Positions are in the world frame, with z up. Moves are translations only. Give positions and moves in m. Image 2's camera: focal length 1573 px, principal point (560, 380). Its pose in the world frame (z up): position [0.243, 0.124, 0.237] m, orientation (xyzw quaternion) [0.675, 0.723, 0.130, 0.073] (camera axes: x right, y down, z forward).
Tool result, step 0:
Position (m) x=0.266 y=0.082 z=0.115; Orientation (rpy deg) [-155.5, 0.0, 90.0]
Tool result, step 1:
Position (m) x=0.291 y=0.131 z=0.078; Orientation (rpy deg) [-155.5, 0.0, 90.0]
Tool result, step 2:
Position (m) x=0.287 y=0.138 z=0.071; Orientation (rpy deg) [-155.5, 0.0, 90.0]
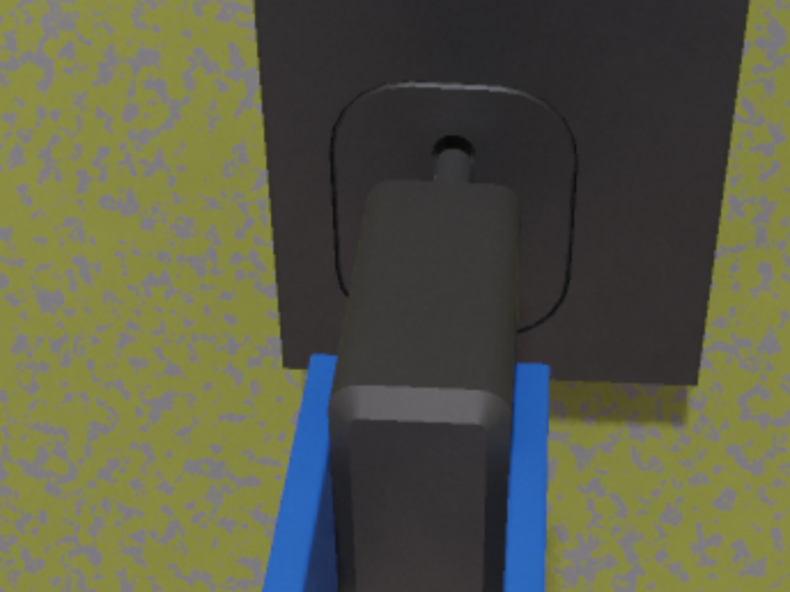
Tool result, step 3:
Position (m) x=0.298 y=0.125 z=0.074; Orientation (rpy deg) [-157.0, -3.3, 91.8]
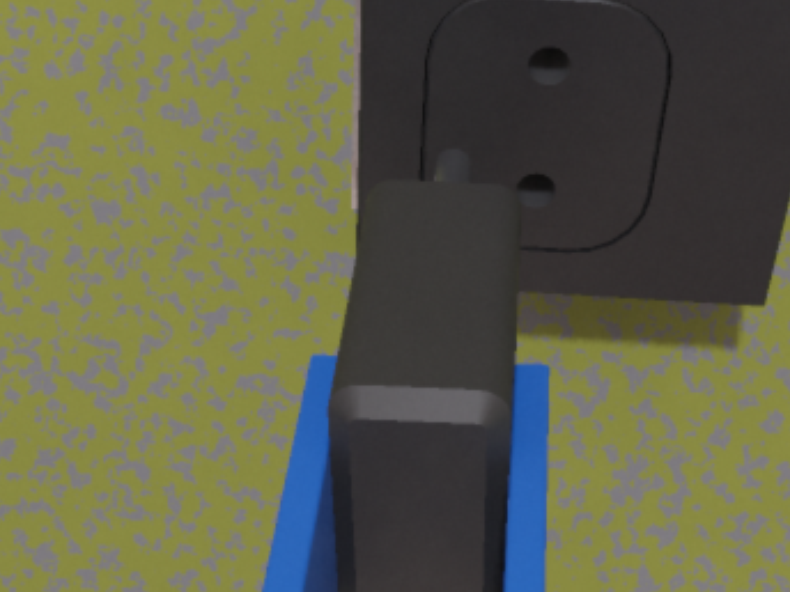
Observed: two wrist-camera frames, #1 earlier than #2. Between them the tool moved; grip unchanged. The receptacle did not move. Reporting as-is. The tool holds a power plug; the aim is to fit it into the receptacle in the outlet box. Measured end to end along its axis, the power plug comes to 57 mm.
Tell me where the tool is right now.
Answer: x=0.298 y=0.125 z=0.074

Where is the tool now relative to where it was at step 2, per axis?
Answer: x=0.011 y=-0.013 z=0.003
